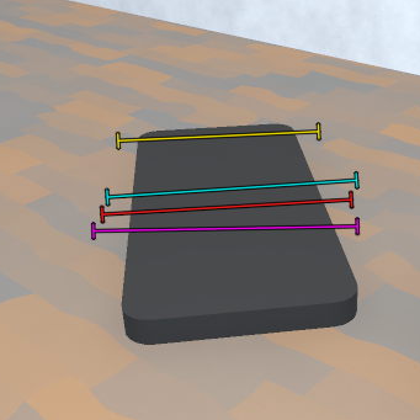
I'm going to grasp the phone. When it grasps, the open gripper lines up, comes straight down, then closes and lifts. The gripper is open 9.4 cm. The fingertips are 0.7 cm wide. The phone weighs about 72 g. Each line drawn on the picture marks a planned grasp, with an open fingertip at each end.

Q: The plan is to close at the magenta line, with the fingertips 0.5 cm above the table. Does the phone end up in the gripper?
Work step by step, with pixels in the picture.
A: Open fingertips: (93, 231) and (357, 226)
Way in: clear.
The fingers overlap it by 0.4 cm from their tips.
Width at the pads: 7.1 cm
Once gripped, the pads press on it about 5° from head-on.
Weight: about 72 g
Center of mass: (227, 207), 1.8 cm horizontally from the middle of where it's gripped
The pads can hold that.
Answer: Yes
